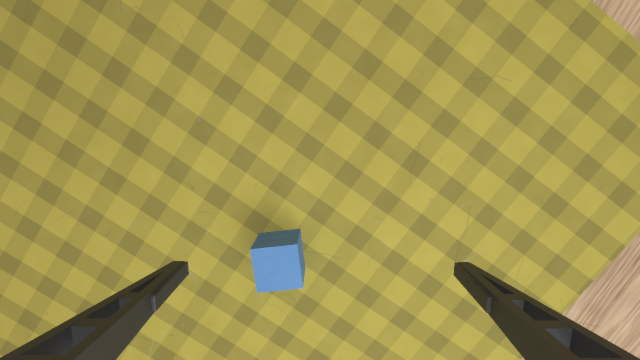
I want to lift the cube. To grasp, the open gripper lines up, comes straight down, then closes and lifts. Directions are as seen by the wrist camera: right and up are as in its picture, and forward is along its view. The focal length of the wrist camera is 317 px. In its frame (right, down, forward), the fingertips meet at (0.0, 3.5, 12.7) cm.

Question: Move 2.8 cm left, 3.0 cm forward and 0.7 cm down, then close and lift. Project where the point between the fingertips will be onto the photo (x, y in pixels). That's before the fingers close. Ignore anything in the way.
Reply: (263, 264)

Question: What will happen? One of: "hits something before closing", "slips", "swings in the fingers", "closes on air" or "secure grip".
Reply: secure grip

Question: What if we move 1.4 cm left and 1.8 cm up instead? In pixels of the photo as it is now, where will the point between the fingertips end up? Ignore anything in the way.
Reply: (284, 222)

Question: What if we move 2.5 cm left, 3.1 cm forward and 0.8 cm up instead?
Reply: (271, 235)
